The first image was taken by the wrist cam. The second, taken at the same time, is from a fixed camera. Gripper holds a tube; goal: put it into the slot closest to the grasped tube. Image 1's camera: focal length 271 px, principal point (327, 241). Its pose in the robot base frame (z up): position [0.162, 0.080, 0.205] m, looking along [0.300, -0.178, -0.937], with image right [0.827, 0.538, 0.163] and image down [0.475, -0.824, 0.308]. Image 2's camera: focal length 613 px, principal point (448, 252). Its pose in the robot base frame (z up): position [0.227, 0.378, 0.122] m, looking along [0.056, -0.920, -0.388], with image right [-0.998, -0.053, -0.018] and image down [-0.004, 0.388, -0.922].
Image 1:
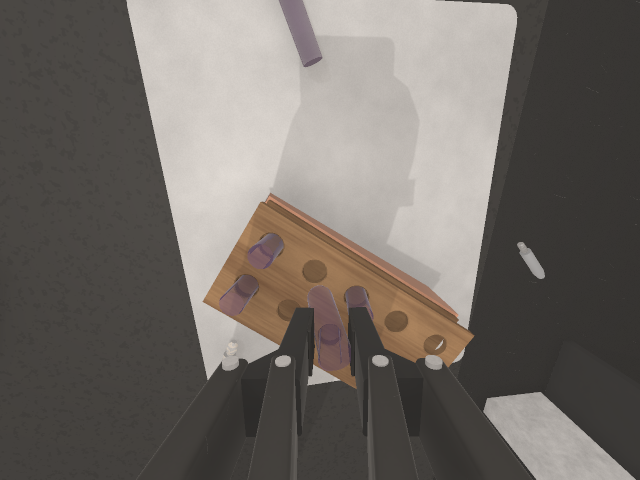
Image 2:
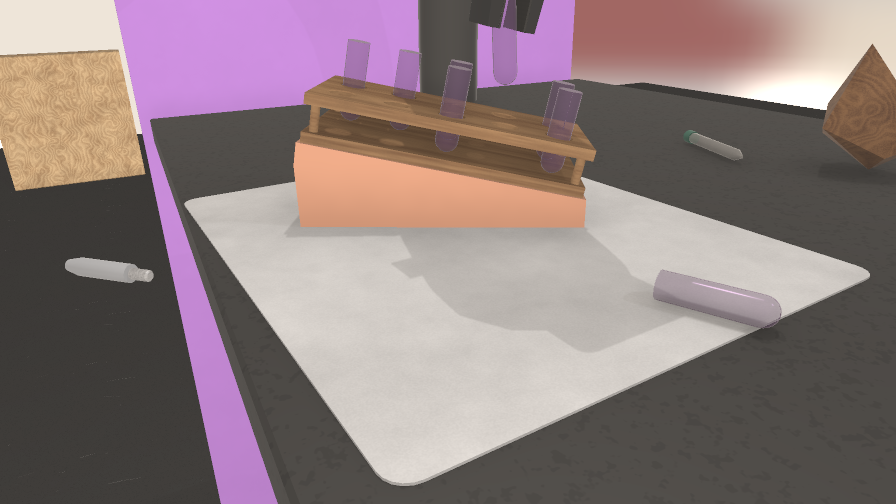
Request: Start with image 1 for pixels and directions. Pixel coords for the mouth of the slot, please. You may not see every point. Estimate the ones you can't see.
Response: (314, 272)
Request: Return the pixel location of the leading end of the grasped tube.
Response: (318, 291)
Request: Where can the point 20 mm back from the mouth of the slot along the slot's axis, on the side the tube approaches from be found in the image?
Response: (312, 283)
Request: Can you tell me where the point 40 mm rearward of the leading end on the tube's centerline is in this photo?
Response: (332, 344)
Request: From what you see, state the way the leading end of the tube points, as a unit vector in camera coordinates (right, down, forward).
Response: [-0.18, -0.36, 0.92]
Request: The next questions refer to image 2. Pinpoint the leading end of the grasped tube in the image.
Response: (505, 84)
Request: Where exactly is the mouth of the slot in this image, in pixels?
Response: (505, 125)
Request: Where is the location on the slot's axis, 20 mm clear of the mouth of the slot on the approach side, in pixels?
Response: (513, 90)
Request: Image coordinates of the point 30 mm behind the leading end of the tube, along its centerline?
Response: (504, 26)
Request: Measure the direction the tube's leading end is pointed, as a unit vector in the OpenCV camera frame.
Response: [0.06, 0.94, 0.35]
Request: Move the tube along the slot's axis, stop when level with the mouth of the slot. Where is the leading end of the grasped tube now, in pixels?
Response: (496, 123)
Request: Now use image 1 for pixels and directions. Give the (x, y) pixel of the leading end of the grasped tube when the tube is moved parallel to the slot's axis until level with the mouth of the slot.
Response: (319, 278)
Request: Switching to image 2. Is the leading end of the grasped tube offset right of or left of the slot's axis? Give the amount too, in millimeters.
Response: left, 4.8 mm
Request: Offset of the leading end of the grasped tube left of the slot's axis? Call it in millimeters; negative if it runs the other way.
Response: 4.8
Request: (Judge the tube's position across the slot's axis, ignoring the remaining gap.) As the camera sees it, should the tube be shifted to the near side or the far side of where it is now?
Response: the near side
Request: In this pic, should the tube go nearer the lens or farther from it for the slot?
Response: Nearer
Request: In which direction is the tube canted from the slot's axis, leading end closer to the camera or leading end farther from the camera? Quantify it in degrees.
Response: closer, 1°
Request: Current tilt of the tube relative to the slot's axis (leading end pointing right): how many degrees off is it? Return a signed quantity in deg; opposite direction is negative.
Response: 14
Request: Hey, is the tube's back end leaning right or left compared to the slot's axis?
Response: left
